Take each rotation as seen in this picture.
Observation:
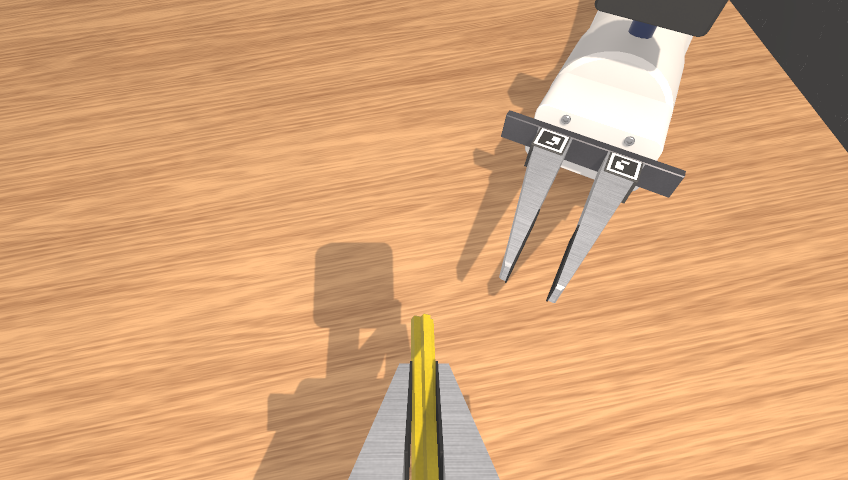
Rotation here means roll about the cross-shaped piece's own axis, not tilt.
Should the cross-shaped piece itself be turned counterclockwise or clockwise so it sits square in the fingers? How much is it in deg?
Counterclockwise, 25°
